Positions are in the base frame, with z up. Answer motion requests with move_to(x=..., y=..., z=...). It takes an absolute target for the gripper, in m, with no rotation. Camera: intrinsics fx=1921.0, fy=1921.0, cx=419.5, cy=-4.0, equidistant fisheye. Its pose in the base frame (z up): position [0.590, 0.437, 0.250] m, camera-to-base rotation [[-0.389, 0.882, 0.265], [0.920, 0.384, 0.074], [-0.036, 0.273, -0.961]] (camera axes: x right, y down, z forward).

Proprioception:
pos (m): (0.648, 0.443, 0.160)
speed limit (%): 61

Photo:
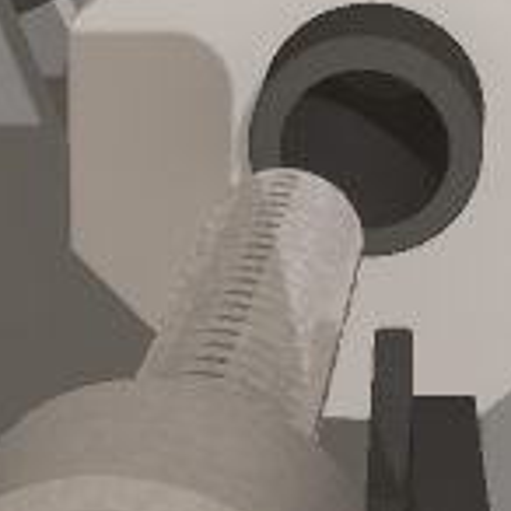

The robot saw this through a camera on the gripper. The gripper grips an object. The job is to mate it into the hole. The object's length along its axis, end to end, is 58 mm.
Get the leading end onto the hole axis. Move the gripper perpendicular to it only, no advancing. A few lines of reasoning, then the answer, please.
Now at (0.648, 0.443, 0.160)
Move by (-0.006, 0.003, 0.000)
x: 0.648 - 0.006 = 0.642
y: 0.443 + 0.003 = 0.446
z: 0.160 + 0.000 = 0.160
Answer: move_to(x=0.642, y=0.446, z=0.160)
